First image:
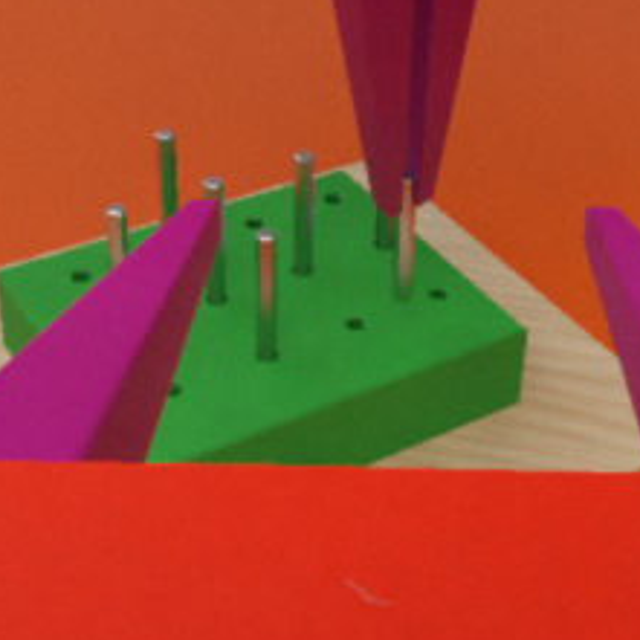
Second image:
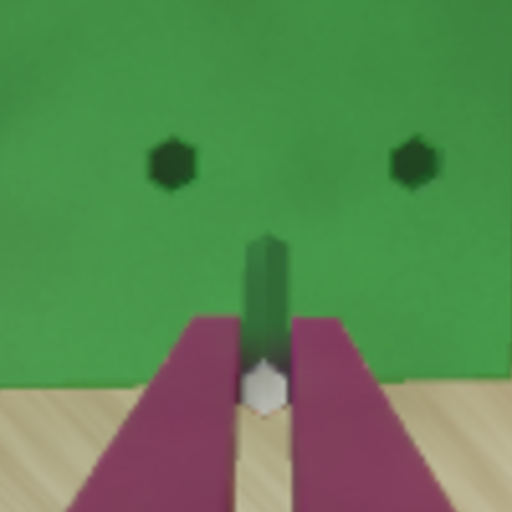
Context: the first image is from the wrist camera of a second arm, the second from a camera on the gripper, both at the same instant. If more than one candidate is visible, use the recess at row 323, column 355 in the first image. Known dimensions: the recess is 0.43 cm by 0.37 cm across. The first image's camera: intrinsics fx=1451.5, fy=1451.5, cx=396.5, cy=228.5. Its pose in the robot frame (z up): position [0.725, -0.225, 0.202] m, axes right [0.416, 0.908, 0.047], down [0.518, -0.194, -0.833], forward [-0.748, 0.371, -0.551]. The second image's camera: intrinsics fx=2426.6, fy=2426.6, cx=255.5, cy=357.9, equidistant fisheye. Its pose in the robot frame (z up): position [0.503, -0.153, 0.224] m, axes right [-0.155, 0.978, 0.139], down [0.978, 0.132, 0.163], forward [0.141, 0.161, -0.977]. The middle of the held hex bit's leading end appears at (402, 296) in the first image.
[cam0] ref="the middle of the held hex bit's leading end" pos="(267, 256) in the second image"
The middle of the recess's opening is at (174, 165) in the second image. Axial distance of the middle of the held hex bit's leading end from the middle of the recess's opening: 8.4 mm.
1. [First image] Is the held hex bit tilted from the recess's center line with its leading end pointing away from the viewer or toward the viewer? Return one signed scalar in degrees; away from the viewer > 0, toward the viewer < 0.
12
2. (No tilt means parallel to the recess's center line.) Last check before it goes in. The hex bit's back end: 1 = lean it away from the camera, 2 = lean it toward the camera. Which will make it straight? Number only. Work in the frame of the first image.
1
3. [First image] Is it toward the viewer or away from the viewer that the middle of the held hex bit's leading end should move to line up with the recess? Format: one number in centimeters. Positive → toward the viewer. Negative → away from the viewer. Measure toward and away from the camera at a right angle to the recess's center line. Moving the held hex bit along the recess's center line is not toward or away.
-0.2
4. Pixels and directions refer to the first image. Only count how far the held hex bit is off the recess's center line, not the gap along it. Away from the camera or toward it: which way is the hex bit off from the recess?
toward
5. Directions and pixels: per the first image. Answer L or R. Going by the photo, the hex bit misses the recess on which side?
R
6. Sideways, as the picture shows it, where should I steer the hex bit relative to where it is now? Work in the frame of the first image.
Further left
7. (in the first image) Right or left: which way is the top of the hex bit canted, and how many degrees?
Left, 2 degrees
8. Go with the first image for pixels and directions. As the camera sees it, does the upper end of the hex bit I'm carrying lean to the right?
No
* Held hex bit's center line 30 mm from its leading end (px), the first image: (404, 184)
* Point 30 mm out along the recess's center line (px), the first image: (360, 195)
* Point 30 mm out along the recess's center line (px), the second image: (220, 202)
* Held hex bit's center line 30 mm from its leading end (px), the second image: (265, 378)
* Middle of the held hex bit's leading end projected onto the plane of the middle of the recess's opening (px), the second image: (252, 243)
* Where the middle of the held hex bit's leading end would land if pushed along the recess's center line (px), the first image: (400, 330)
